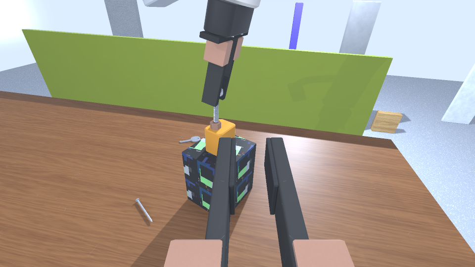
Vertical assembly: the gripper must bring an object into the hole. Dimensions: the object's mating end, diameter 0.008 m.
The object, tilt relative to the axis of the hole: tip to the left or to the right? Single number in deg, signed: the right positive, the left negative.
-2

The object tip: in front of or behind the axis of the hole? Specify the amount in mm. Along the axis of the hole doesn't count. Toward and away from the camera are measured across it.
Hard to tell from this view: somewhere between 0.0 mm and 14.0 mm behind. A closer look or another angle would help.

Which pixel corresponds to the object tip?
(216, 121)

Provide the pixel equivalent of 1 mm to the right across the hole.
0.6

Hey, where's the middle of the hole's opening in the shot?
(215, 122)

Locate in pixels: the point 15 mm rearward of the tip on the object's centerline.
(216, 113)

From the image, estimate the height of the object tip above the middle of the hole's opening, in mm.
0.7

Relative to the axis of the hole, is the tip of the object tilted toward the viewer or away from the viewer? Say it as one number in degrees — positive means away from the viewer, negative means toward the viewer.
9

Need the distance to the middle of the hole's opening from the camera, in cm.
34.3 cm

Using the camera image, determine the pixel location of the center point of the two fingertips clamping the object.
(213, 99)

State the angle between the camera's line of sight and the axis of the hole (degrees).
61

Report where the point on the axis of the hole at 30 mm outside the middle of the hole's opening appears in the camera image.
(215, 104)

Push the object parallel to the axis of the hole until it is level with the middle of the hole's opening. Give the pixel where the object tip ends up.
(216, 121)
